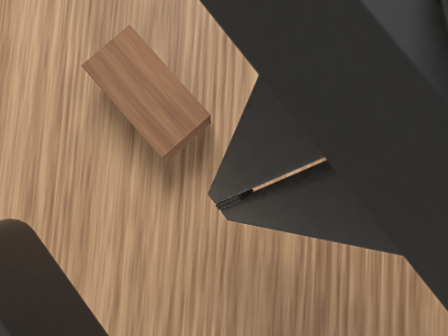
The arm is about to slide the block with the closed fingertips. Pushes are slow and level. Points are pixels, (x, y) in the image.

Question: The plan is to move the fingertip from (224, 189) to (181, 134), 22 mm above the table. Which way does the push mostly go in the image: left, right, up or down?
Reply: up

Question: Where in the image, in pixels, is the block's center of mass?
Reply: (151, 96)

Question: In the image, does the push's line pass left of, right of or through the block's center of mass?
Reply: Through it

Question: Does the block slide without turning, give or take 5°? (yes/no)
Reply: yes
